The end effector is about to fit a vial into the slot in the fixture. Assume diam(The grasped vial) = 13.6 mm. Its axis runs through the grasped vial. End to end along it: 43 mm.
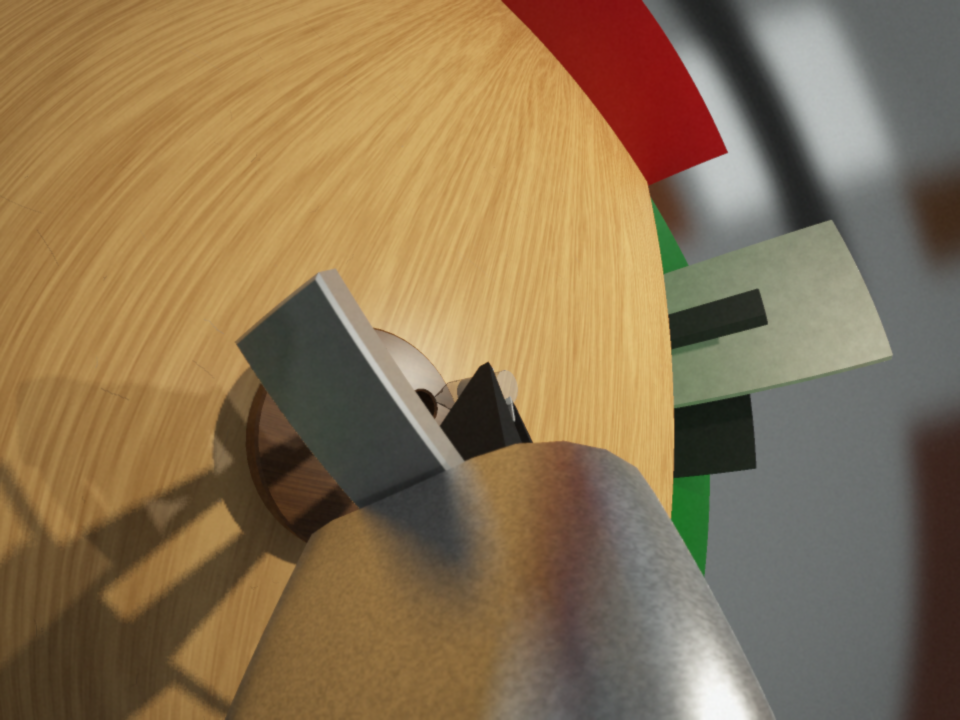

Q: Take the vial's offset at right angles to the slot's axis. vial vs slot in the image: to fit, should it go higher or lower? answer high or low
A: low
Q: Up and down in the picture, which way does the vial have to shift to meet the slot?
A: Down
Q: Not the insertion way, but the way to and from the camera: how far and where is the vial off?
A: 7 mm too far from the camera
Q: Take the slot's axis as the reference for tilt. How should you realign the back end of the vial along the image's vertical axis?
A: Tilt it up
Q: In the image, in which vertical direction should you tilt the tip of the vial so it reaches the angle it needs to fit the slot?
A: Down
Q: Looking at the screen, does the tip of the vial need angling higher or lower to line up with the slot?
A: Lower
